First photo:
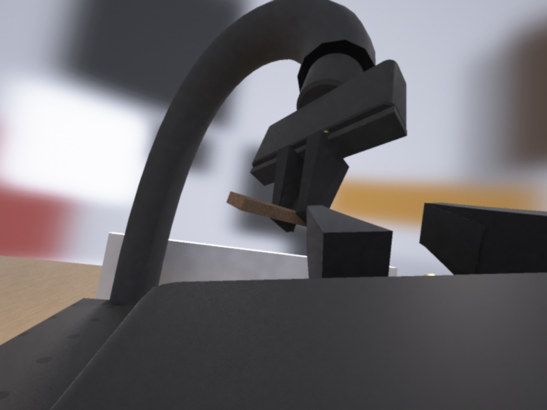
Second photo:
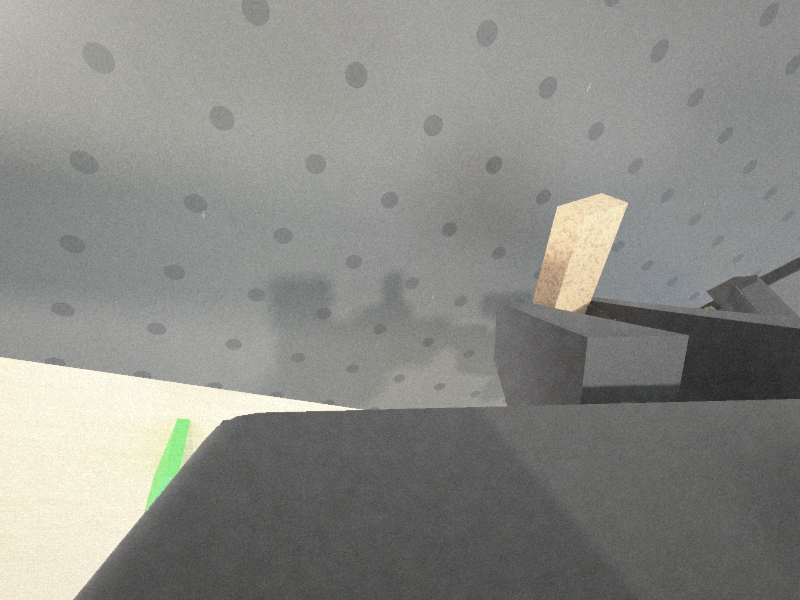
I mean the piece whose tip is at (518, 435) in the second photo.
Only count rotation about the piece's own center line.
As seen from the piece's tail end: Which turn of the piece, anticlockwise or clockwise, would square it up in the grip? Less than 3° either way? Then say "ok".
Clockwise

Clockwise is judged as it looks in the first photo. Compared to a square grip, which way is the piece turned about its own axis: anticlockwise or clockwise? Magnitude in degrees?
Clockwise, 28°

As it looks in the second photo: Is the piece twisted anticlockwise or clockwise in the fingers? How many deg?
Anticlockwise, 28°
